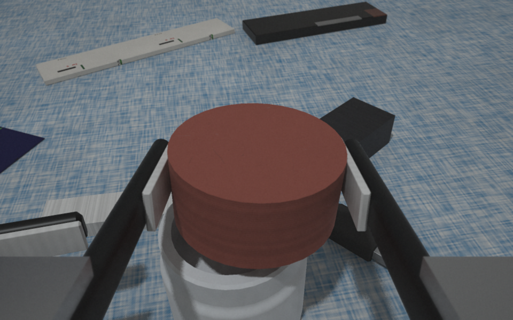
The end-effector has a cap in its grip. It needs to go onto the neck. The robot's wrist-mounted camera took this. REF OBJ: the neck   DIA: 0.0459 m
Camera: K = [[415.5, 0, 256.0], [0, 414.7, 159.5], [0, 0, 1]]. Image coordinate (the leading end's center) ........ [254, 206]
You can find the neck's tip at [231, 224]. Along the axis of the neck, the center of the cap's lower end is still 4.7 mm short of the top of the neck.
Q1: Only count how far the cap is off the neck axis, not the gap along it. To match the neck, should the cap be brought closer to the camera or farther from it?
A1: Closer
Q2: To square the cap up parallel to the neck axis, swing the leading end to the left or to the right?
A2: right
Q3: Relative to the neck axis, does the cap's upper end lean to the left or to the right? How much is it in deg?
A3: 3° right
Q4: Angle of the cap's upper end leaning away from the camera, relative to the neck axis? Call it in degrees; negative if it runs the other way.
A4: +4
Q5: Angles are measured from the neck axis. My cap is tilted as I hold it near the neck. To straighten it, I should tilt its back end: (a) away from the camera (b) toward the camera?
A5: b
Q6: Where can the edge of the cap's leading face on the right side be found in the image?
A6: [333, 205]
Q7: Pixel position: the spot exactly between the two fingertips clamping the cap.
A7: [256, 153]
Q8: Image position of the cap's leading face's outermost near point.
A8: [261, 269]
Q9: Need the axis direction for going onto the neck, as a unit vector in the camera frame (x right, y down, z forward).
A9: [0.02, 0.77, 0.64]
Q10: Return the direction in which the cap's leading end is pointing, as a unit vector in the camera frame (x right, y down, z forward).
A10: [-0.03, 0.82, 0.58]
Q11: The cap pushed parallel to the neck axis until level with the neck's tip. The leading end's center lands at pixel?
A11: [255, 216]
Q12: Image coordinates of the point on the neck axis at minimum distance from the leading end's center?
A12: [230, 213]
